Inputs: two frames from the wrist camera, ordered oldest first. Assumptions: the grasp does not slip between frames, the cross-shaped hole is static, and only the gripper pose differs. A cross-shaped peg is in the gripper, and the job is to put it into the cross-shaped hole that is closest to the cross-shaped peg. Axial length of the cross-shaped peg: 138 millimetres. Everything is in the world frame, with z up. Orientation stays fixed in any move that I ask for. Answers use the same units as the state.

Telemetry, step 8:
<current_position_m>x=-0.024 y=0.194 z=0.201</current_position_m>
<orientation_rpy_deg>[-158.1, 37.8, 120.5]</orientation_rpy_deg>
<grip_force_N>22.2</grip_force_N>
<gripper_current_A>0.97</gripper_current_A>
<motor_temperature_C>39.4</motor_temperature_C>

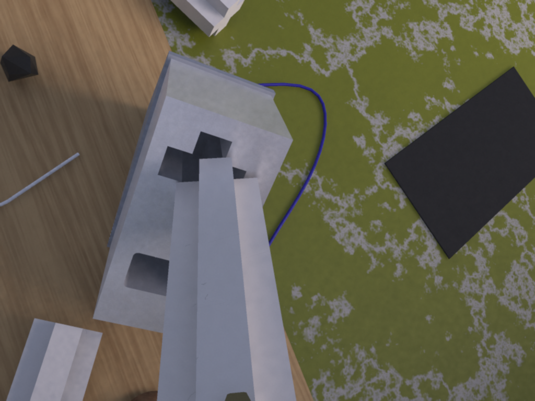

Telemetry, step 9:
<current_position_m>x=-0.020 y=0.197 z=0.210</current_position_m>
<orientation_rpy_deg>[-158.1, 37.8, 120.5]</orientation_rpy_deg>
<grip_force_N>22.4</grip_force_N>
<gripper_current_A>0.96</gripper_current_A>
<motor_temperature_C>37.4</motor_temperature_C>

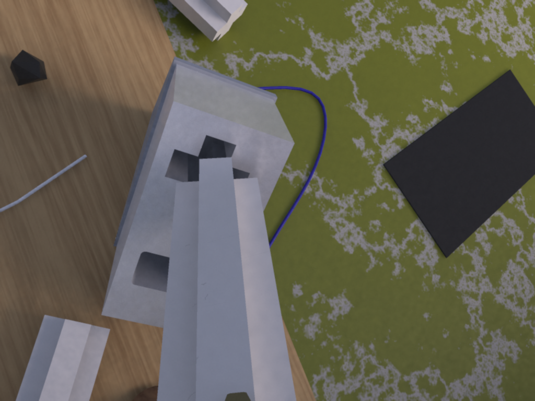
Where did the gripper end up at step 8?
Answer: x=-0.024 y=0.194 z=0.201
